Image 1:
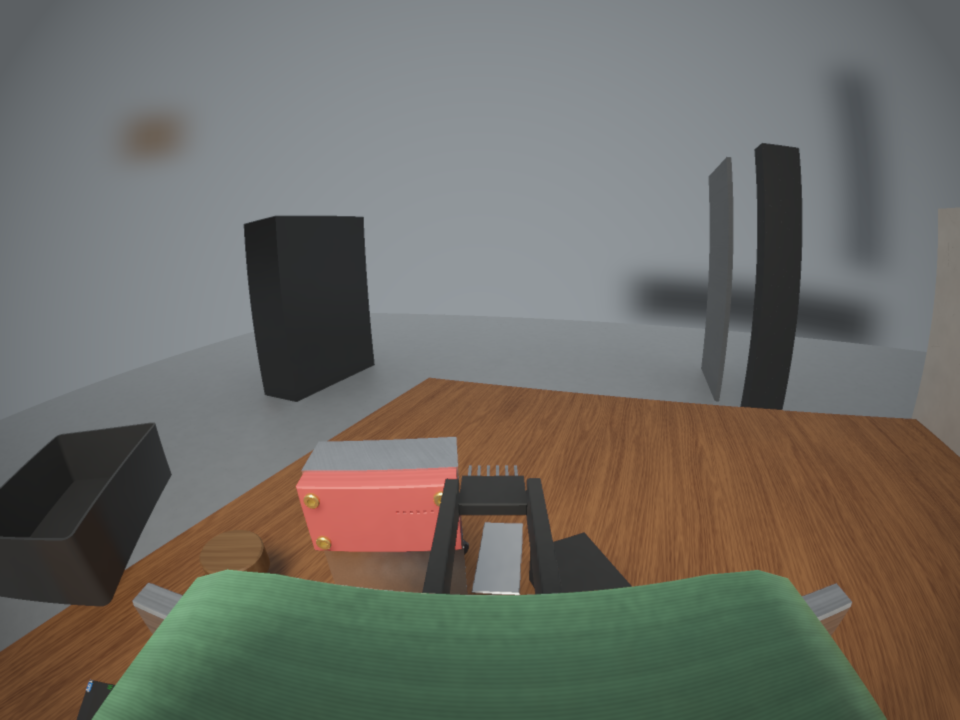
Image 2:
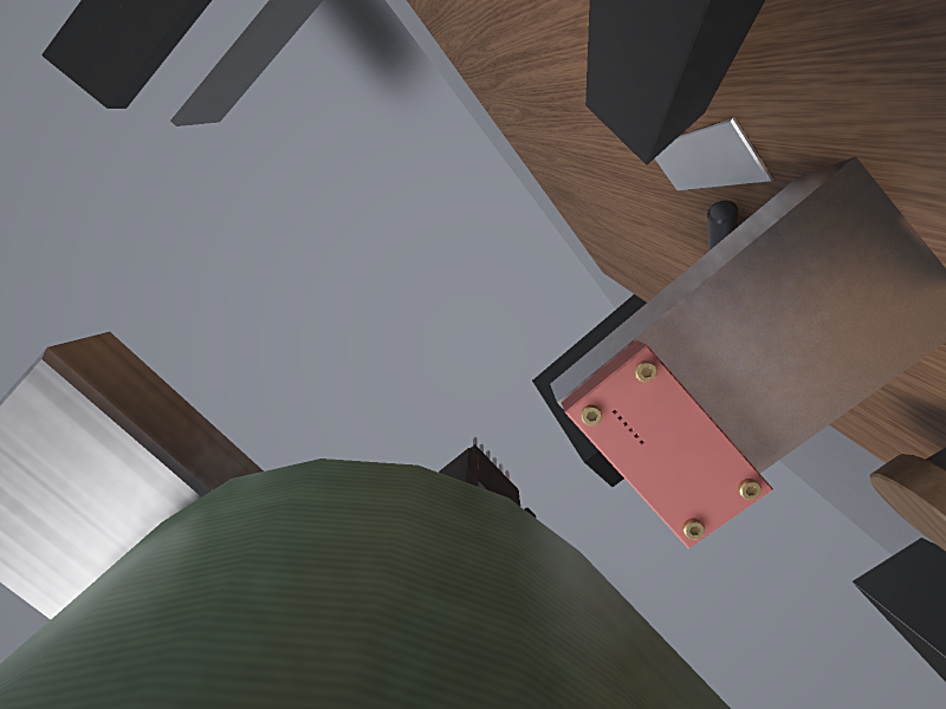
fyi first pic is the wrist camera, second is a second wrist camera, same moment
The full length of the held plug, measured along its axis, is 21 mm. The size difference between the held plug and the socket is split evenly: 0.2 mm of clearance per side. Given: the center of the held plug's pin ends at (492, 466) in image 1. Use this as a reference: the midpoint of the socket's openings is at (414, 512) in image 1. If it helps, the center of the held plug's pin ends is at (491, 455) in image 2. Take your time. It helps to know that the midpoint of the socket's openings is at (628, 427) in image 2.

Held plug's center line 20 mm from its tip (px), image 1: (492, 507)
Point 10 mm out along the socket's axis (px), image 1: (413, 529)
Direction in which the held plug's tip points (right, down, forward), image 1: [0.03, -0.25, 0.97]
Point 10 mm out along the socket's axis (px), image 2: (638, 439)
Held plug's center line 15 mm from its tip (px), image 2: (492, 487)
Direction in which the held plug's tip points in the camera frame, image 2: [0.03, -0.25, 0.97]
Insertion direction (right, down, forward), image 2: [0.09, -0.16, 0.98]
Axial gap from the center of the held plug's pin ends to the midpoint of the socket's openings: 0.022 m
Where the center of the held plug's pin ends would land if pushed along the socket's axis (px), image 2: (494, 426)
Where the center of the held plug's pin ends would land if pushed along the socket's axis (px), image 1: (485, 433)

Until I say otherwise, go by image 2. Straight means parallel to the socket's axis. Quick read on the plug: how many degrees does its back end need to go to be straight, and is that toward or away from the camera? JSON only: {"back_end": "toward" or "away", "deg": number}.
{"back_end": "toward", "deg": 6}

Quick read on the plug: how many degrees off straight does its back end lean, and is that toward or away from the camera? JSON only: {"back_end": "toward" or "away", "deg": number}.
{"back_end": "away", "deg": 6}

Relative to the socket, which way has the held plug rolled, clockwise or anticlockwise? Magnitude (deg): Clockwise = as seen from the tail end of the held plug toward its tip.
Clockwise, 1 degree

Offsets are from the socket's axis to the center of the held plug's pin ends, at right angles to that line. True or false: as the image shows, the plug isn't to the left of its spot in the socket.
False

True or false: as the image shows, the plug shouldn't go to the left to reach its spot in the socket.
True
